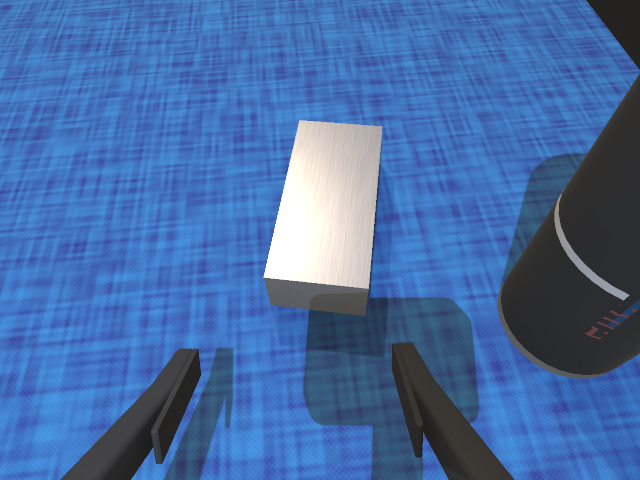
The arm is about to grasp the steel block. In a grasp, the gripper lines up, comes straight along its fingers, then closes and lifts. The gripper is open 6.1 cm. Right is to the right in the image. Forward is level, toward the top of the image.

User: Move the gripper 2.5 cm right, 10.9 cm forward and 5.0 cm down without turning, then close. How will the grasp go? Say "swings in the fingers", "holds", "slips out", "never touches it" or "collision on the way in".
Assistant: collision on the way in

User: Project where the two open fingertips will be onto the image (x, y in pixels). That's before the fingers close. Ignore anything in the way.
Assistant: (297, 193) and (411, 189)
